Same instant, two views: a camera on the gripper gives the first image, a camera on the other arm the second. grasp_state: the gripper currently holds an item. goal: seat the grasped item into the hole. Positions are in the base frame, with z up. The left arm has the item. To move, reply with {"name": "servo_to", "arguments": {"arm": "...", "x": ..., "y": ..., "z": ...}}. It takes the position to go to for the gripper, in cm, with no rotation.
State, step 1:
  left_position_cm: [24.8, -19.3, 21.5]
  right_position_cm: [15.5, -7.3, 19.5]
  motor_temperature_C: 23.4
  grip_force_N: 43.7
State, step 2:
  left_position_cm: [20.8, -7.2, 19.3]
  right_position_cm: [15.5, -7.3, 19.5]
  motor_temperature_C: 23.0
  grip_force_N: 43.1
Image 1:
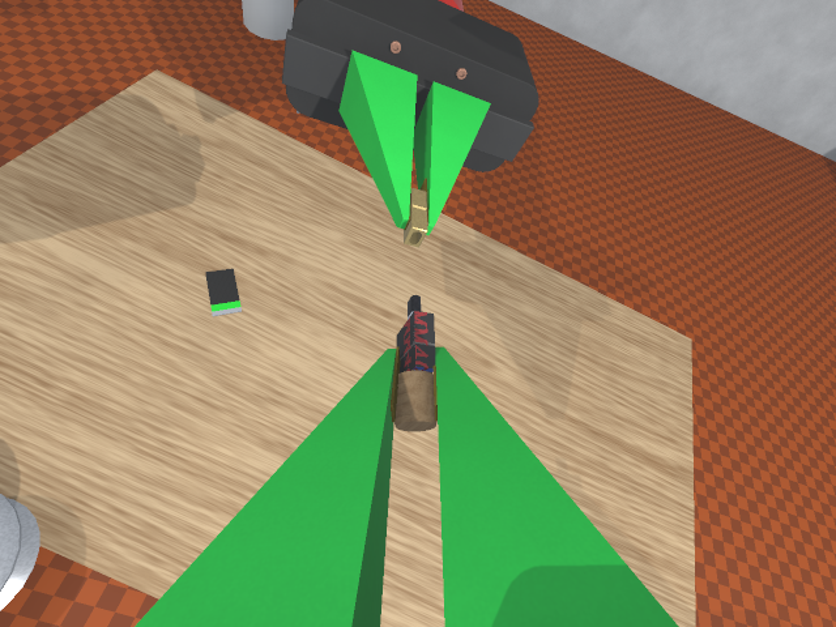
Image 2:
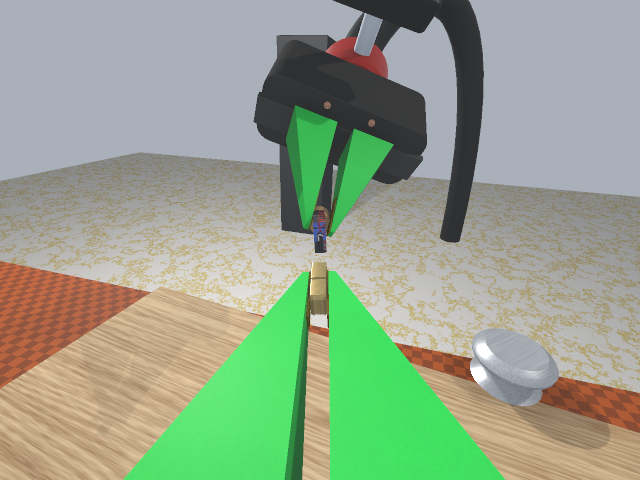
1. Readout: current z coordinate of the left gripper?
19.3
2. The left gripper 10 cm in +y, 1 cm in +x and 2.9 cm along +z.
{"name": "servo_to", "arguments": {"arm": "left", "x": 21.8, "y": 2.8, "z": 22.2}}
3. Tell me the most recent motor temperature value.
23.0 C
